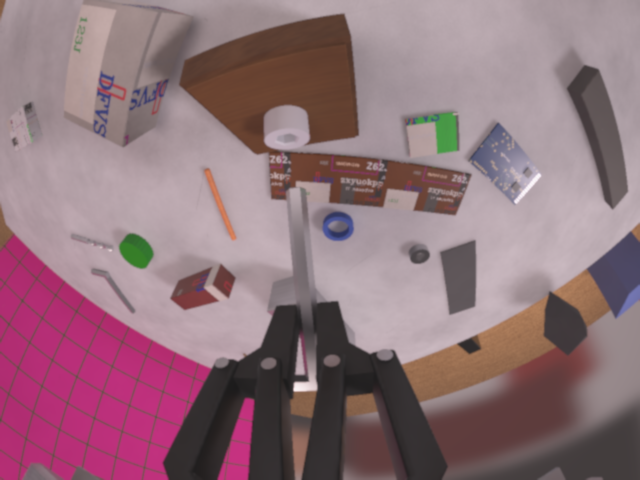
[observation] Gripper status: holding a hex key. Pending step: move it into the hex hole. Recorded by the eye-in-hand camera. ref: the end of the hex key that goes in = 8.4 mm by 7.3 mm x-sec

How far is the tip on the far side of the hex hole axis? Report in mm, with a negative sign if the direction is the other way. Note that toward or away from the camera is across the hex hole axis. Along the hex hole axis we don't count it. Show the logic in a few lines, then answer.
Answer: Tip at x=295, y=189, hex hole at x=287, y=139
Gap along the axis ≈ 20.2 mm
Pushed straight in, it lands at x=292, y=146
Its miss has a component of 6.7 px away from the camera
Scale that way ≈ 1.06 px/mm
Offset = 6.7 / 1.06 = 6.3 mm
Final answer: 6.3
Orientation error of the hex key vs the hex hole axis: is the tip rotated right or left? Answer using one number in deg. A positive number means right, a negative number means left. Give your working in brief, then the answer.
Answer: Tip at x=295, y=189
50 mm back along its center line: x=307, y=311
If it were straight, that would be at x=307, y=311
The difference has a component of 0.0 px right
At about 2.49 px/mm, that's 0.0 / 2.49 = 0.0 mm
Its back end leans asin(0.0 / 50) = 0° that way
Final answer: 0
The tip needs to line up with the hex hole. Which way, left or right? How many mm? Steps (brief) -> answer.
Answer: Tip at x=295, y=189, hex hole at x=287, y=139
Gap along the axis ≈ 20.2 mm
Pushed straight in, it lands at x=292, y=146
Its miss has a component of 5.0 px right
Scale that way ≈ 2.35 px/mm
Offset = 5.0 / 2.35 = 2.1 mm
Final answer: left, 2.1 mm
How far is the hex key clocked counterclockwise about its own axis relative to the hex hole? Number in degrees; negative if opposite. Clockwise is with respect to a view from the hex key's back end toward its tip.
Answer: -7
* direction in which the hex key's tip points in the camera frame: [-0.10, -0.99, 0.08]
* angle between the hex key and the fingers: 65 deg
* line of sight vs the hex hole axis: 62 deg
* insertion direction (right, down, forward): [-0.10, -0.99, 0.08]
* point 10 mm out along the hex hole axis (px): x=288, y=161
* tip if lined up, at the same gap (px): x=290, y=185
